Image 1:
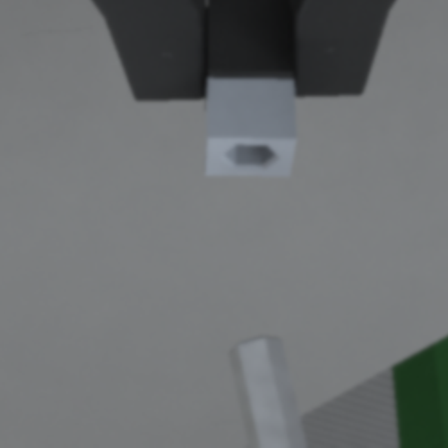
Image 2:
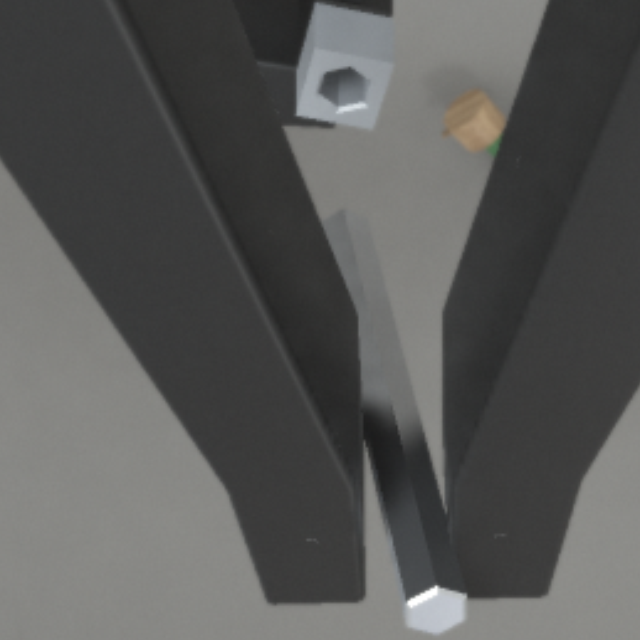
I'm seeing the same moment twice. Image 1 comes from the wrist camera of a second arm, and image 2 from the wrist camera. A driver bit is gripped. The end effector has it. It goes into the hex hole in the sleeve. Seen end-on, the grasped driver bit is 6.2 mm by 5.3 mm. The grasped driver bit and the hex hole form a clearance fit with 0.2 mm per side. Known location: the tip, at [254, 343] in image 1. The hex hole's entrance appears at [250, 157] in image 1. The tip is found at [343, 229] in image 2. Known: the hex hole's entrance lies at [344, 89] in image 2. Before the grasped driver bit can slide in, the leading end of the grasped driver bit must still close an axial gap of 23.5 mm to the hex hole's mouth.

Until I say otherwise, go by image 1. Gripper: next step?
Tilt the driver bit's tail end 12° left and 6° towards the camera, pivoting on its tip. Twist it 14° clockwise, as seen from its tail end. Then guide it straight in.

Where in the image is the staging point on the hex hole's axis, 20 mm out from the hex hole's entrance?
[253, 313]

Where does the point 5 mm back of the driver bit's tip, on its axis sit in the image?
[264, 387]

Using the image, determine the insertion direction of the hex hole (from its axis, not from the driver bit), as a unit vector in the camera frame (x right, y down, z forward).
[-0.03, -0.81, 0.58]

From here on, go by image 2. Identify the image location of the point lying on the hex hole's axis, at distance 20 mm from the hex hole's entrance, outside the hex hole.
[344, 207]

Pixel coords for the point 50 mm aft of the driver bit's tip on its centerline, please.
[419, 542]

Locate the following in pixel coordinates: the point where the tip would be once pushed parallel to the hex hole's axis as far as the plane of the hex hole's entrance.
[343, 89]

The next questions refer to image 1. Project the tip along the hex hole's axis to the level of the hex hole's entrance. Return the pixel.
[250, 157]

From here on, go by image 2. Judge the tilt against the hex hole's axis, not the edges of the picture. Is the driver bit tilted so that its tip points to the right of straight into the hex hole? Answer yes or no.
no

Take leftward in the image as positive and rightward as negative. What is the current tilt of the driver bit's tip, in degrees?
8°
